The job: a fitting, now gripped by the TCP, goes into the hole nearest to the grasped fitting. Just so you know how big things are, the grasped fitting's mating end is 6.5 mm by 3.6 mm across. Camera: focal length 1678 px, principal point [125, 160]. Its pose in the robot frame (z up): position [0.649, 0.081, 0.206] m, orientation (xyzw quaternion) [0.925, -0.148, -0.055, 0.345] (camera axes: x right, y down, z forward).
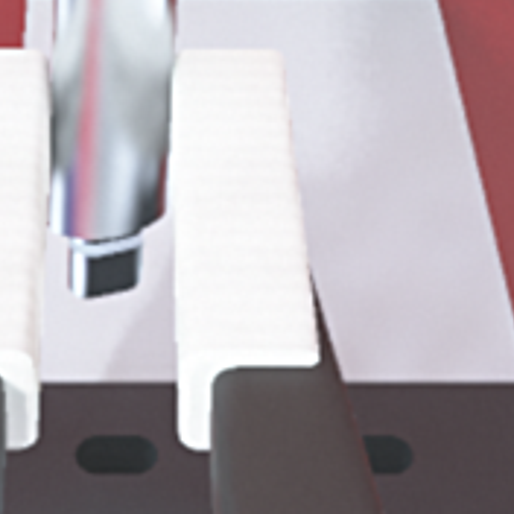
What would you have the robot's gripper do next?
Swing the fitting's tail end 2° left and 5° to the near side, pivoting on its leading end. Twist it 21° clockwise, as seen from its tail end. Move the fitting 0.09 cm right and 0.49 cm to the near side. Then guide it straight in.

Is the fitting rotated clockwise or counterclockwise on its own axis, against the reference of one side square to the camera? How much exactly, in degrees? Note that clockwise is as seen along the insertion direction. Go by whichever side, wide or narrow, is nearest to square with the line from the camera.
Counterclockwise, 22°

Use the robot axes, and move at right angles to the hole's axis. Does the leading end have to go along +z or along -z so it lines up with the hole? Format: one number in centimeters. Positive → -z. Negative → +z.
-0.49

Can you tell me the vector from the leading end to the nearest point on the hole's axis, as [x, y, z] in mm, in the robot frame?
[0.9, -0.3, 4.9]

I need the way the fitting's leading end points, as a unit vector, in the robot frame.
[-0.35, -0.93, 0.08]

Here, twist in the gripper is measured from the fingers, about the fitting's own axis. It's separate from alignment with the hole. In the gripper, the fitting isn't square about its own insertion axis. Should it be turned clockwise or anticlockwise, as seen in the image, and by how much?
clockwise, 21°

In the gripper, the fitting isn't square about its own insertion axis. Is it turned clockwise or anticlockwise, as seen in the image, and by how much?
anticlockwise, 21°

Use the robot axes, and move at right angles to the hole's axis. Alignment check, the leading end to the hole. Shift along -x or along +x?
+x
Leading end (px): [104, 282]
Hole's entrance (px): [116, 454]
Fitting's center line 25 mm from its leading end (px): [115, 29]
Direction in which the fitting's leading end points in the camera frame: [-0.04, 0.81, 0.59]
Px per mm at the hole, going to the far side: 8.9
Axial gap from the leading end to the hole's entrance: 1.67 cm
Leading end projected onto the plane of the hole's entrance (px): [106, 412]
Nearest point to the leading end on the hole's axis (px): [115, 324]
